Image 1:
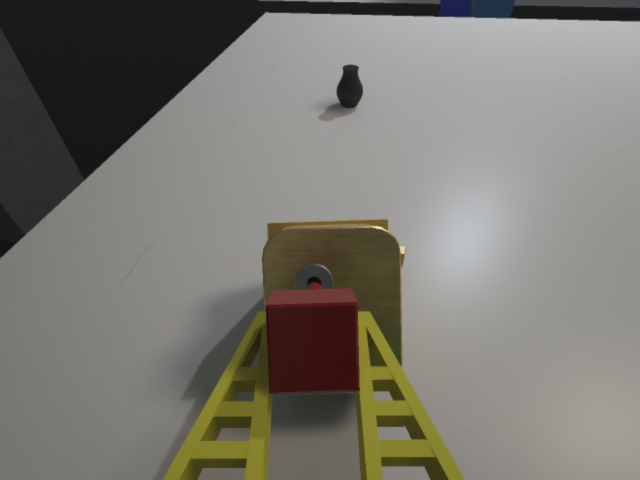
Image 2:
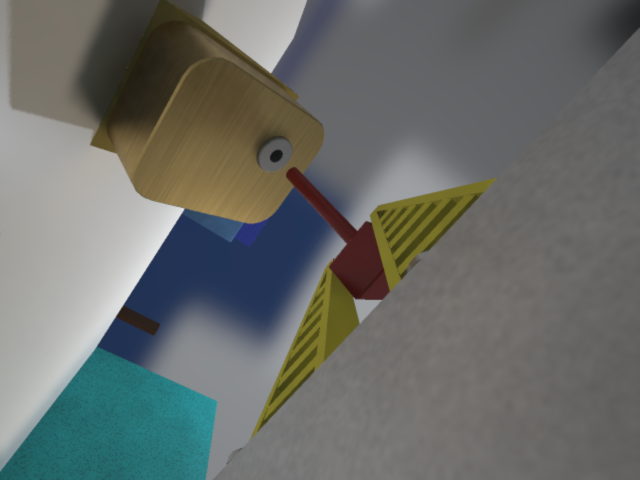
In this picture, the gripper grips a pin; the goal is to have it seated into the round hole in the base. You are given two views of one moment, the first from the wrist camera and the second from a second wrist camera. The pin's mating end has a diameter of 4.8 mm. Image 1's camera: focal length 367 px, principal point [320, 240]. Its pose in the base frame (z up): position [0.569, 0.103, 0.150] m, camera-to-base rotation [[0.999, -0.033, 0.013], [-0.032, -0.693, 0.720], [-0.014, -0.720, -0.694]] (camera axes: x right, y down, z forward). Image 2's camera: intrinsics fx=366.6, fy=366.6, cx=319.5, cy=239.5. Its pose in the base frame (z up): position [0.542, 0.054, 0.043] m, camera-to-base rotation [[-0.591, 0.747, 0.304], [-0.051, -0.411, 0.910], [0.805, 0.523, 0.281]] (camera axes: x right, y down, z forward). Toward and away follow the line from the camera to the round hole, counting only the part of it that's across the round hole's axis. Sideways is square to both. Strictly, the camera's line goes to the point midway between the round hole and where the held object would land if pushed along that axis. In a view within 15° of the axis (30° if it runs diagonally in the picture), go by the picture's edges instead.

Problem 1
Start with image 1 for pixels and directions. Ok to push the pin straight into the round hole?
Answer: Yes. It's lined up and straight, so slide it straight in.
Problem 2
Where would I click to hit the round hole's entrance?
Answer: [314, 283]
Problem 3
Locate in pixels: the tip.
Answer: [314, 289]
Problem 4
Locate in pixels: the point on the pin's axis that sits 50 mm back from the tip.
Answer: [313, 348]
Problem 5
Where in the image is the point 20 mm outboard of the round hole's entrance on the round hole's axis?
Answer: [314, 297]
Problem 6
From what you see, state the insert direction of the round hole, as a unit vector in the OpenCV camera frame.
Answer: [-0.02, -0.07, 1.00]
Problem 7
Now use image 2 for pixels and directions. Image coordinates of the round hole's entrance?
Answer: [276, 156]
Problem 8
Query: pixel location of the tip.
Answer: [292, 173]
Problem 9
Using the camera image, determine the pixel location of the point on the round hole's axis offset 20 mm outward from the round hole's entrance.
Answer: [307, 189]
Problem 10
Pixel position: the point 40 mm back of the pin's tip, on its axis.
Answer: [366, 253]
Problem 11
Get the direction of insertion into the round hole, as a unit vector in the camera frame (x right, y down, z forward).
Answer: [-0.55, -0.65, 0.52]
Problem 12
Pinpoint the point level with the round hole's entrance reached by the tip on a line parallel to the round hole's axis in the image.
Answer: [276, 156]
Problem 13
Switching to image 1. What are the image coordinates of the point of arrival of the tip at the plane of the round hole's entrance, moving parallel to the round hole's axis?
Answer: [314, 283]
